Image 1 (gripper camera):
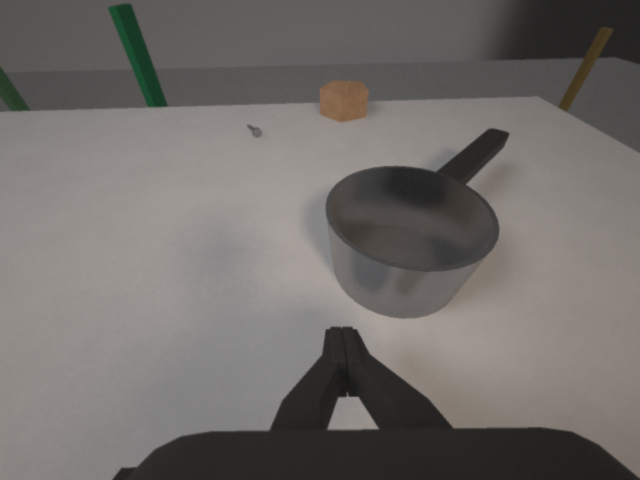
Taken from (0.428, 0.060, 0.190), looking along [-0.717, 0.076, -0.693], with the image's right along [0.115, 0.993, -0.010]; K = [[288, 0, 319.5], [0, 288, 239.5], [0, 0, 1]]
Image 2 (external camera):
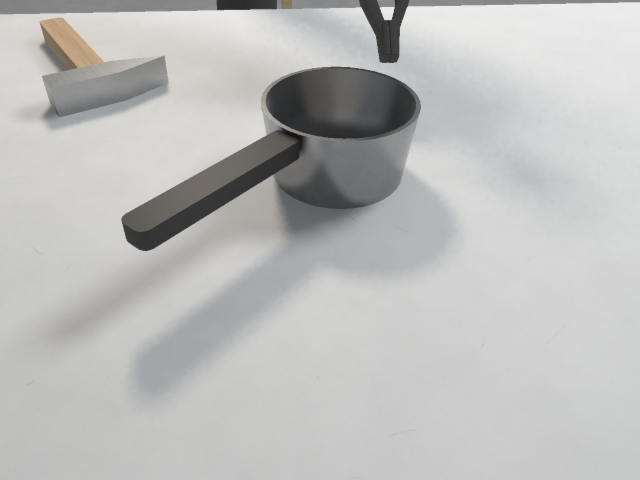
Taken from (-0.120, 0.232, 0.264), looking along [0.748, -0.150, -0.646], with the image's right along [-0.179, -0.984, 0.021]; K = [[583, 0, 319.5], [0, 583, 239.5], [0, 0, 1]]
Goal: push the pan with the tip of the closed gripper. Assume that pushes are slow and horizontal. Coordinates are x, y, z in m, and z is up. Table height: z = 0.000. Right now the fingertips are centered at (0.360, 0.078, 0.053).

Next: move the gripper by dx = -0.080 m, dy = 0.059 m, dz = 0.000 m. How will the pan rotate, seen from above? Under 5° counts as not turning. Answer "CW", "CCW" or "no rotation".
no rotation
